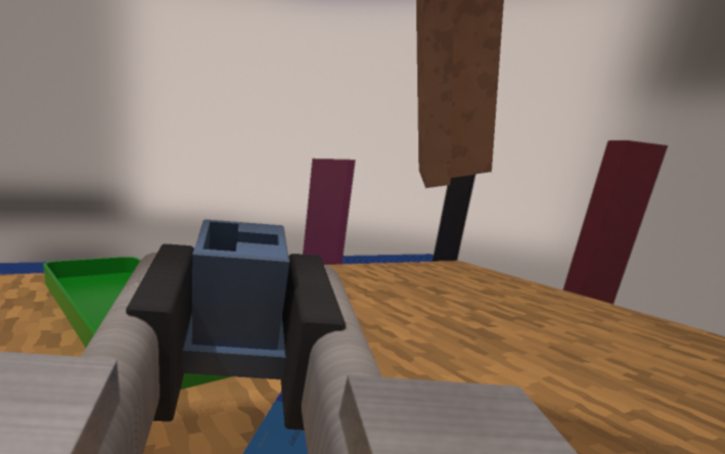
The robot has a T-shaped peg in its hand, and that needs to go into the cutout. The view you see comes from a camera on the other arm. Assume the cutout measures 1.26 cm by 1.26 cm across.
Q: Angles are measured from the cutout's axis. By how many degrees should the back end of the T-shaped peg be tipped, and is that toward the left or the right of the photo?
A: 16°, toward the right.
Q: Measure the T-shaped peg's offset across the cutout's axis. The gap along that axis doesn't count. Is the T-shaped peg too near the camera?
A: No
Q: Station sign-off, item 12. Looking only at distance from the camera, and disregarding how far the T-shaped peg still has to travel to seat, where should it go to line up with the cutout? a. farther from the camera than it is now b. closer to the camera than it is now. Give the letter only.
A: b
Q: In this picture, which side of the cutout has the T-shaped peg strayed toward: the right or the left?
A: It has strayed toward the right.
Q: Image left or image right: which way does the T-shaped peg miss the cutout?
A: Image right
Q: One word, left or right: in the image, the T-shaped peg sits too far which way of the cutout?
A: right
